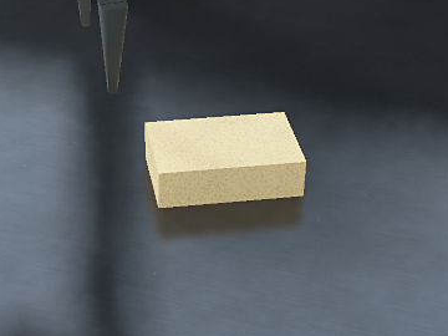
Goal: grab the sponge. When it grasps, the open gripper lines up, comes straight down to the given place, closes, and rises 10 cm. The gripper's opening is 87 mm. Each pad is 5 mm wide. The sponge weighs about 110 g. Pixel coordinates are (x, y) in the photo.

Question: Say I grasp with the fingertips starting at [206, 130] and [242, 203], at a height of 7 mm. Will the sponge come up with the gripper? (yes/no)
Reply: yes
